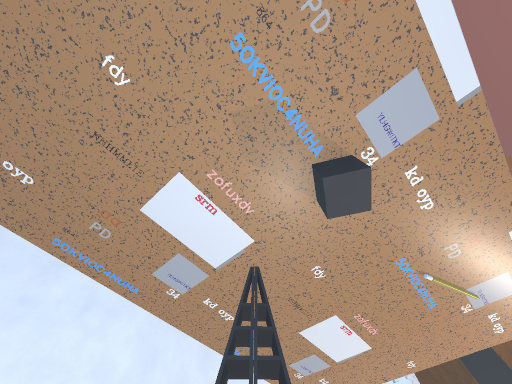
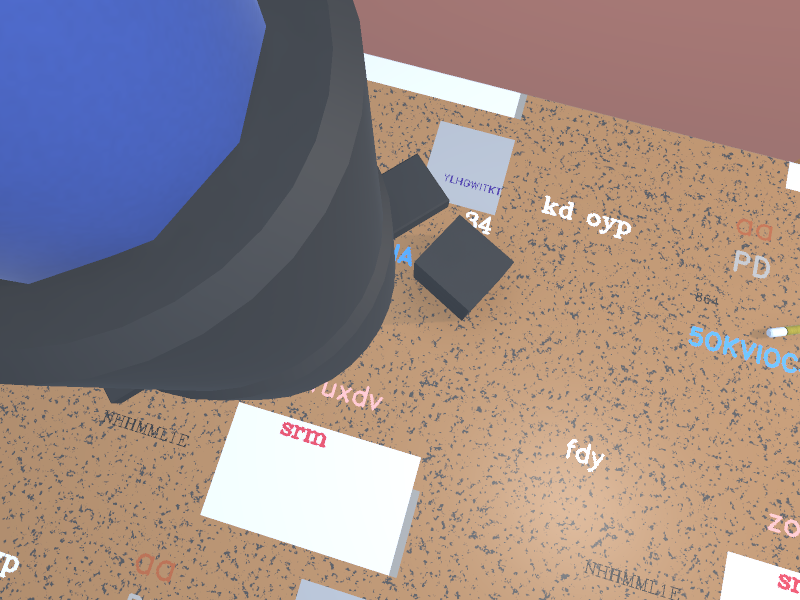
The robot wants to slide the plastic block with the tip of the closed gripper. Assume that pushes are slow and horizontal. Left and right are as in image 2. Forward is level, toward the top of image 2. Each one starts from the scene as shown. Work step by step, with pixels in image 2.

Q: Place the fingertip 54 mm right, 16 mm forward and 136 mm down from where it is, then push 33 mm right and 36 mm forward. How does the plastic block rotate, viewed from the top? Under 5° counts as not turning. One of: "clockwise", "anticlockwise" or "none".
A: Center of mass: [460, 269]
Path: [427, 333] to [469, 288]
Looking along the push, its line passes 13 mm right of the center of mass.
Pushing on the right turns it counterclockwise.
Answer: anticlockwise

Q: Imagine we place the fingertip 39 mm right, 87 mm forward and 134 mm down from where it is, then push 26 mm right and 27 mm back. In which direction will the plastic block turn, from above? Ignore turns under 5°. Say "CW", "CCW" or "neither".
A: Center of mass: [460, 269]
Path: [407, 244] to [441, 276]
Looking along the push, its line passes 11 mm right of the center of mass.
Pushing on the right turns it counterclockwise.
Answer: CCW

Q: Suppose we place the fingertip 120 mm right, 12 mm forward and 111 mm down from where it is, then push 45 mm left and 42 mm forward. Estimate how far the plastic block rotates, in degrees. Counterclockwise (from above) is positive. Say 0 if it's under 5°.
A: Center of mass: [460, 269]
Path: [520, 334] to [457, 278]
Looking along the push, its line passes 9 mm left of the center of mass.
Pushing on the left turns it clockwise.
Answer: -23

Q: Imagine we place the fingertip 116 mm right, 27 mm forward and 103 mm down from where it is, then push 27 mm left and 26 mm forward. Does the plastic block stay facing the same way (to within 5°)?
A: Center of mass: [460, 269]
Path: [515, 311] to [476, 276]
The line of the push goes through the center of mass.
That leaves almost no lever to turn it.
Answer: Yes.
